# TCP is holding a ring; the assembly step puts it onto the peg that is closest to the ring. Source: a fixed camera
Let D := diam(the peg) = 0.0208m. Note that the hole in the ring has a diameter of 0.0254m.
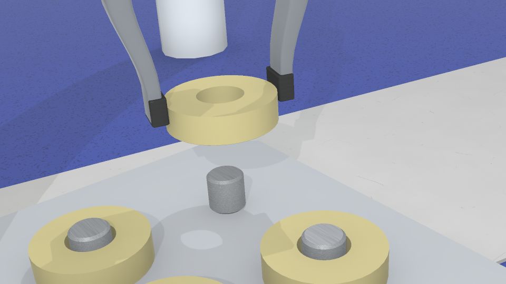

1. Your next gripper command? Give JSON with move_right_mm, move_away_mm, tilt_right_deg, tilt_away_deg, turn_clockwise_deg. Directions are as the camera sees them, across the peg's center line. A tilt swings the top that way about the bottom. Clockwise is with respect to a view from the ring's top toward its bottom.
{"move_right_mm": -1.5, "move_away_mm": 1.5, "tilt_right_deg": 0, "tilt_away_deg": 0, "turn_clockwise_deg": 0}

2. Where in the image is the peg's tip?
(224, 173)

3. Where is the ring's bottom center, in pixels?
(222, 121)

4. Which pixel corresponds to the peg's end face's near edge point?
(225, 180)

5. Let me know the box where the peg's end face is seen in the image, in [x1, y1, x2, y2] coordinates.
[208, 165, 240, 181]

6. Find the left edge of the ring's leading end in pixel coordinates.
(166, 126)

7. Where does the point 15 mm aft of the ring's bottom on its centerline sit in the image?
(220, 95)

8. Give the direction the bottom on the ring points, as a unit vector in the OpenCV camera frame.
[0.06, 0.90, 0.43]

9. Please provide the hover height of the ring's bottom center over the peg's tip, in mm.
32.0 mm

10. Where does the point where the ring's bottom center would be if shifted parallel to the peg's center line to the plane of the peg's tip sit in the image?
(227, 174)

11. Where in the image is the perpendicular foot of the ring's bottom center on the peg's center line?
(219, 120)
